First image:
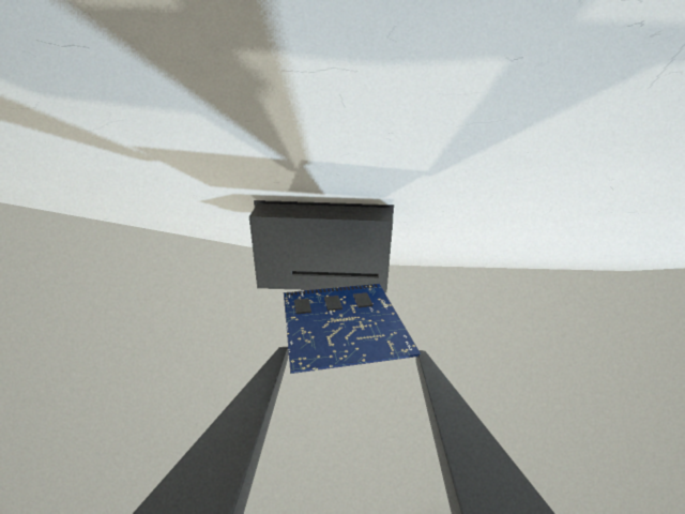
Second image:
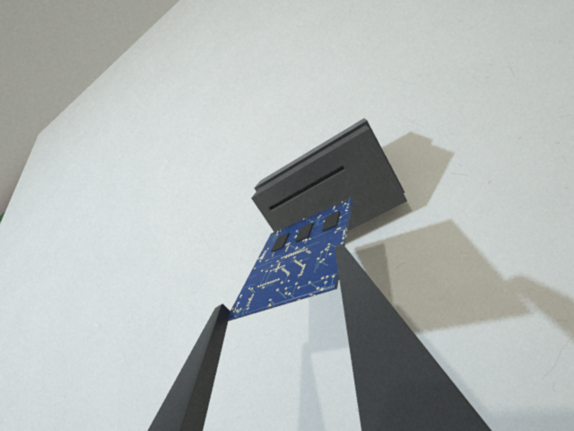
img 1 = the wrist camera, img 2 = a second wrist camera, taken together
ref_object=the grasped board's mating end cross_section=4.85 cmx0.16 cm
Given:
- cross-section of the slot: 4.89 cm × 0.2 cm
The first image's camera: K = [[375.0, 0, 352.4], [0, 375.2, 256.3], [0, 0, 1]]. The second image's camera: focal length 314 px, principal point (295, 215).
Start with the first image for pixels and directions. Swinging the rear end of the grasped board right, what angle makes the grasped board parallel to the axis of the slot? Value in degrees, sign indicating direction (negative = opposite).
-12
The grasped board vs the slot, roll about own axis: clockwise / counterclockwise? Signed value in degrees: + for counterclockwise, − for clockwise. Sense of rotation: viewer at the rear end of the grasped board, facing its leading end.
1
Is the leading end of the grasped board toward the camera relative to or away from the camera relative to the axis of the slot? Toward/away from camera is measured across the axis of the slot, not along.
Toward
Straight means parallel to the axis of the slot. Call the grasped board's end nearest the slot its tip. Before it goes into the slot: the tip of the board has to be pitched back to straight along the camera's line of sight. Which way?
Toward the lens
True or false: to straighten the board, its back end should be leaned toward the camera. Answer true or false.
false
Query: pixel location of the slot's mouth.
(335, 274)
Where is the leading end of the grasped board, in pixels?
(332, 289)
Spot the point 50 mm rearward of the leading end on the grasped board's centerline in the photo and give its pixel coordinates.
(353, 351)
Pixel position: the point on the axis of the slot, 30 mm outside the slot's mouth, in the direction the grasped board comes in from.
(331, 306)
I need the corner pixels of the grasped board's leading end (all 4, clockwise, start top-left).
(284, 292), (378, 283), (378, 286), (284, 294)
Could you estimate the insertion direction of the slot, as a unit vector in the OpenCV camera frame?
[0.02, -0.49, 0.87]
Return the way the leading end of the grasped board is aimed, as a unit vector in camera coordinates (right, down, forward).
[-0.21, -0.40, 0.89]
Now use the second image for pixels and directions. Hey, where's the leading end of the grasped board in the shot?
(309, 217)
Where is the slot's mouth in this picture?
(305, 189)
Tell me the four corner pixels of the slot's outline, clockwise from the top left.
(269, 207), (342, 166), (344, 169), (271, 210)
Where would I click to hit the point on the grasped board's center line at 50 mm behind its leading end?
(281, 290)
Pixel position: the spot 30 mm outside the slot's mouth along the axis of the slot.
(300, 206)
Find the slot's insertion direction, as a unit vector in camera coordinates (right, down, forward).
[0.11, -0.36, 0.93]
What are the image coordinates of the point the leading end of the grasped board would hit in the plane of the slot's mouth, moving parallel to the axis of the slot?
(312, 201)
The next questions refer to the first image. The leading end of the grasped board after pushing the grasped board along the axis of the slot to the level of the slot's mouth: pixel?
(335, 262)
